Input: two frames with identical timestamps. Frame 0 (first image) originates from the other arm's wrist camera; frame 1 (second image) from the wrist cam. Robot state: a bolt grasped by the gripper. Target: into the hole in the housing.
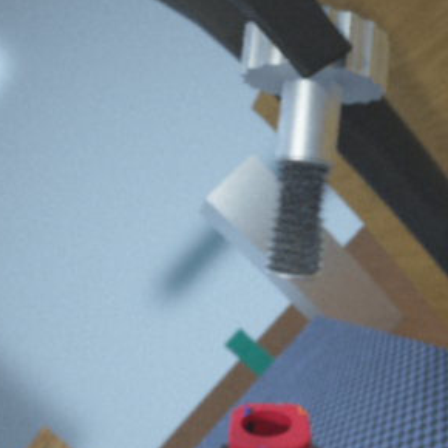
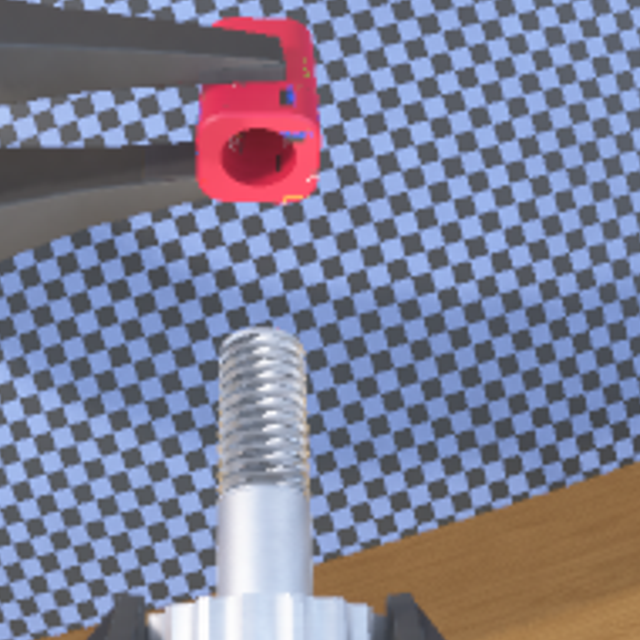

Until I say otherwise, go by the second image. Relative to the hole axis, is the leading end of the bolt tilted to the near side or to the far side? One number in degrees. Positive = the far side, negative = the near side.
-5.6
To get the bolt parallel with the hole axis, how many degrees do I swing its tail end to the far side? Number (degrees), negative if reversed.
-5.6
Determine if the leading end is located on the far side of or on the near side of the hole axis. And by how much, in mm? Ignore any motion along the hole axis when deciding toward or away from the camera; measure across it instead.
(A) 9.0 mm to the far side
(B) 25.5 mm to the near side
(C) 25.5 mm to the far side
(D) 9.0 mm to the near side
A
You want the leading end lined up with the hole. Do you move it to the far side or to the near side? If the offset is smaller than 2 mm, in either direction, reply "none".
near side
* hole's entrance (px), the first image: [266, 422]
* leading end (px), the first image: [292, 274]
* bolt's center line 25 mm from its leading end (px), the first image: [300, 201]
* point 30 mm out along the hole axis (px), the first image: [266, 351]
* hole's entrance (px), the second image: [258, 158]
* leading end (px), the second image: [261, 349]
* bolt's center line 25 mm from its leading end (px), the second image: [263, 446]
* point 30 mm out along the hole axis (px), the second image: [258, 235]
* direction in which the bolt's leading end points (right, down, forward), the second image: [-0.01, -0.87, 0.49]
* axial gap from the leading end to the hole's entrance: 58.3 mm
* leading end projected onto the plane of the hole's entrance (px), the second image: [260, 183]
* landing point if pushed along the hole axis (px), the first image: [289, 421]
